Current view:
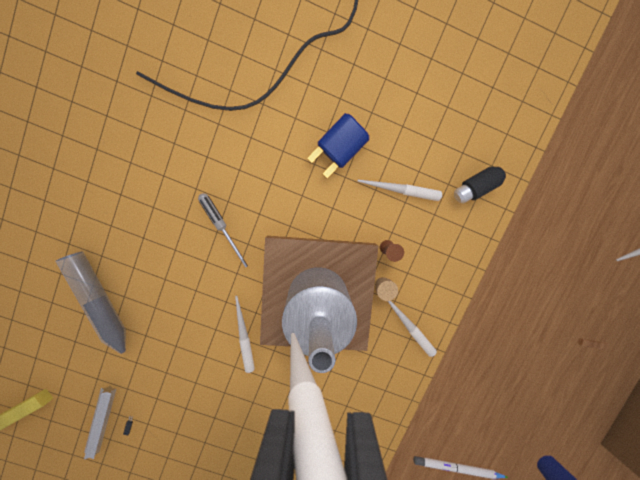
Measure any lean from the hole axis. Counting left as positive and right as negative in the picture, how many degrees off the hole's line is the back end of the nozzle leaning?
-8°

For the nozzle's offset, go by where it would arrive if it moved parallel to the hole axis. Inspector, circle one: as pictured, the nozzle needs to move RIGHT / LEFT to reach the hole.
Right

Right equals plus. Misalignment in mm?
-16.6 mm

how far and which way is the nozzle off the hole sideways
16.6 mm left

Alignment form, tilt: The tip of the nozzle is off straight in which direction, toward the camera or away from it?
The tip is off straight by 4° away from the camera.

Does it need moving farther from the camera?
Yes.
